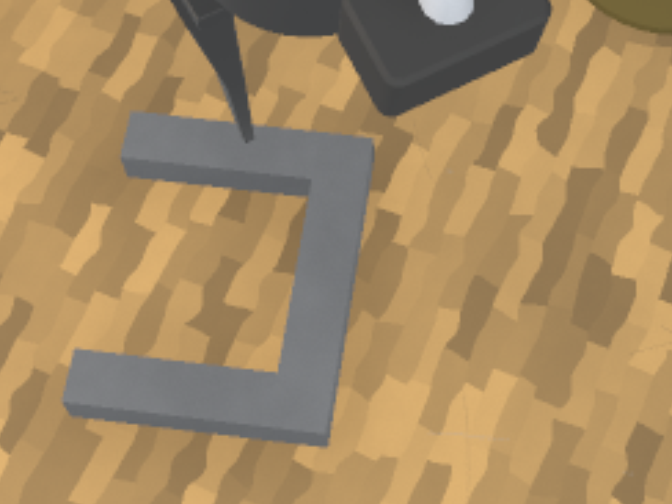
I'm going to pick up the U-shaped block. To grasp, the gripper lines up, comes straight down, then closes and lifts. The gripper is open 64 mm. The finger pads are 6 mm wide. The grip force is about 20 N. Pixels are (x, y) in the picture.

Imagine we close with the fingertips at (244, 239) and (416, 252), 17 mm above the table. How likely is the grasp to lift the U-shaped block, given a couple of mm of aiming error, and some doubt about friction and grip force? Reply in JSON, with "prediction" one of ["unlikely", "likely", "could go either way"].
{"prediction": "could go either way"}
